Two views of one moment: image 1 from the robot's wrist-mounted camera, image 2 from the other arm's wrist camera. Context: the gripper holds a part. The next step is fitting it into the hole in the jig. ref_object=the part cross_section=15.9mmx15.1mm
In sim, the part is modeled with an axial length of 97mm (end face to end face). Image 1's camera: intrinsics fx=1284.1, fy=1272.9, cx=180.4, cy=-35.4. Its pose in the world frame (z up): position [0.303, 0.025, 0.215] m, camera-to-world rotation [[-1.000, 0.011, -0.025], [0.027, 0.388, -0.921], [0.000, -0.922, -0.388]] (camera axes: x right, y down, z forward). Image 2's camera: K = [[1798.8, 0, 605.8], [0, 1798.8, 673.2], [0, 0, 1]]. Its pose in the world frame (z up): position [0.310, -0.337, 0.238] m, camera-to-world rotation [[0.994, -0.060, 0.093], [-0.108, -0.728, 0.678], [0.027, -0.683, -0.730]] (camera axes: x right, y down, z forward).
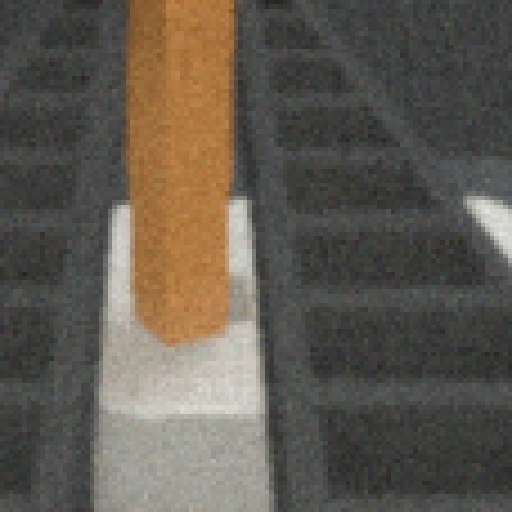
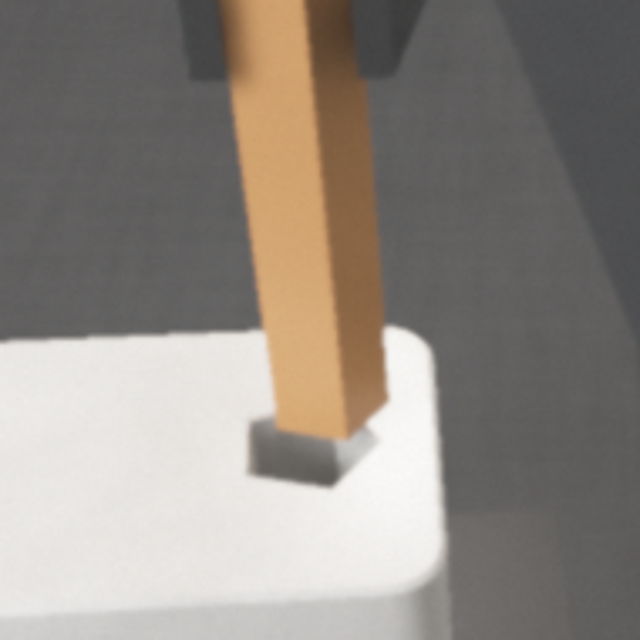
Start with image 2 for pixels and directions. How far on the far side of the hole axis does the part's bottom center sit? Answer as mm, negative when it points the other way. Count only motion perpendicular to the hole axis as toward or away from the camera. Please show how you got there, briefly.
Image 2: bottom at (329, 404), hole at (308, 443)
Image 1: bottom at (184, 314), hole at (200, 297)
Let g be the gap along the axis, d the offset away from image 2's camera, and s the offset to the right in image 2
s ≈ 3.3 mm
In image 2 it looks 5.0 mm out along the axis: 0.77 g + 0.63 d - 0.01 s = 5.0
In image 1 it looks -2.8 mm out along the axis: 0.79 g - 0.6 d - 0.07 s = -2.8
Solving: g = 1.5 mm, d = 6.2 mm
Answer: 6.2

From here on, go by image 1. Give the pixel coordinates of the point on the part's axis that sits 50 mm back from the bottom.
(184, 34)

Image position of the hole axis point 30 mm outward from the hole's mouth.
(201, 139)

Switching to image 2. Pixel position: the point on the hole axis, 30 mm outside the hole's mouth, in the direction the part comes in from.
(285, 252)

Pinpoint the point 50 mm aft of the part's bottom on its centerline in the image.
(292, 61)

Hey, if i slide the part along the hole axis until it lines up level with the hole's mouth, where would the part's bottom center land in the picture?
(330, 412)

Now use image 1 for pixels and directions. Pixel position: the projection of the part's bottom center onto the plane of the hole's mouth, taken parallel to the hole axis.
(184, 322)

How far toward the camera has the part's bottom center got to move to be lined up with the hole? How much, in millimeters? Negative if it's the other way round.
-6.5

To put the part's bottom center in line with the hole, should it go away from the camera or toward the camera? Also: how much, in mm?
Away, 6.5 mm
